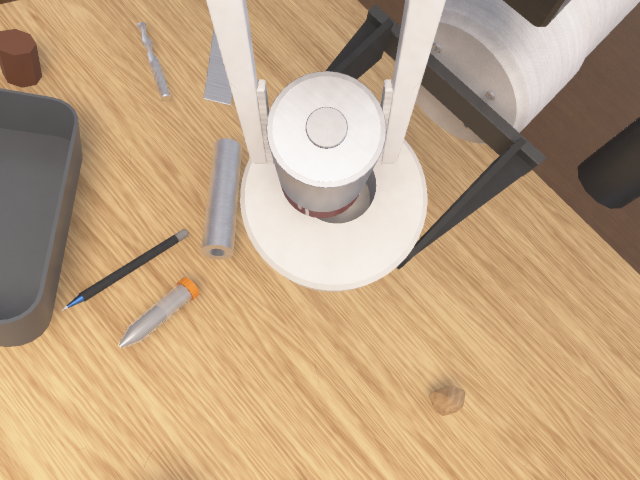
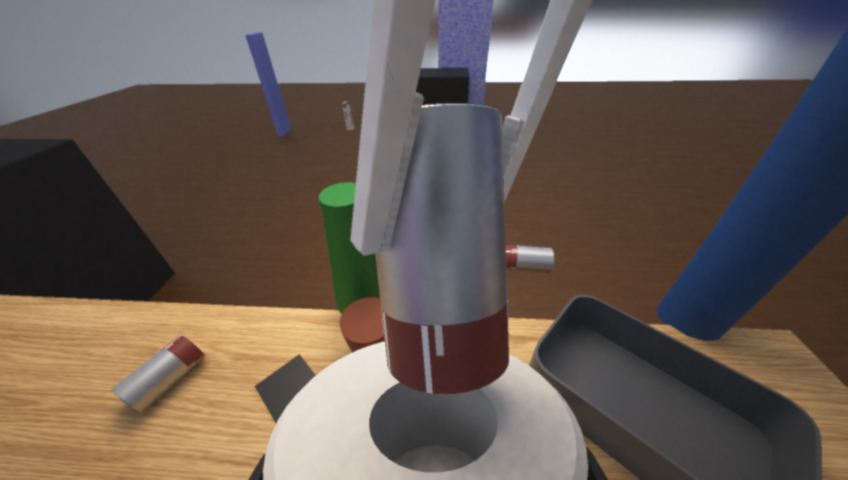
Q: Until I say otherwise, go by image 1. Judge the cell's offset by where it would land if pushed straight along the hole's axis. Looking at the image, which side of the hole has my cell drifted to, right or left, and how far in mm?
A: Left, 6.6 mm
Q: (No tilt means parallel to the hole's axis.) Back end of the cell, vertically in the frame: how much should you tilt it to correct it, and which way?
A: 2°, up
